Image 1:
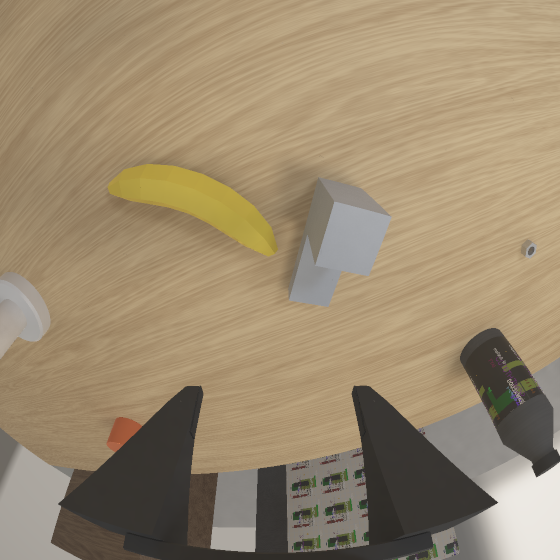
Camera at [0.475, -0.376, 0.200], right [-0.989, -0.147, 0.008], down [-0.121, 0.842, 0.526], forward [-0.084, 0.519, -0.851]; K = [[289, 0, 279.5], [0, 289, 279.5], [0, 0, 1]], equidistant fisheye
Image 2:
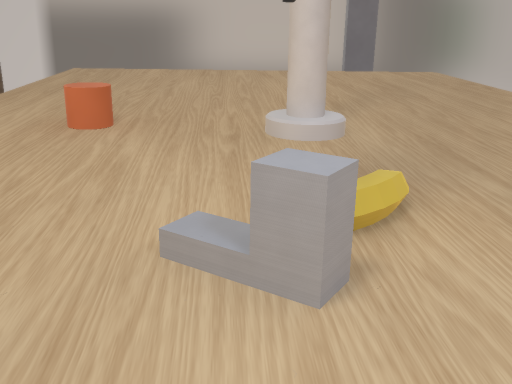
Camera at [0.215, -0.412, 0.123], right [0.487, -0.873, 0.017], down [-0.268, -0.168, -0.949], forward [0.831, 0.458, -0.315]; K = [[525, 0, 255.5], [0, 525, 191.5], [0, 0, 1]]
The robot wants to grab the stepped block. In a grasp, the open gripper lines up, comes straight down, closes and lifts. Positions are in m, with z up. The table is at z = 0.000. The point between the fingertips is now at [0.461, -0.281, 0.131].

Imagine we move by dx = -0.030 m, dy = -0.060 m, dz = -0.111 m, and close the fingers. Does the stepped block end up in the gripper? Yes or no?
Yes

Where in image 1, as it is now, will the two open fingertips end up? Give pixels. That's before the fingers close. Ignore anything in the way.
[290, 183] and [382, 187]
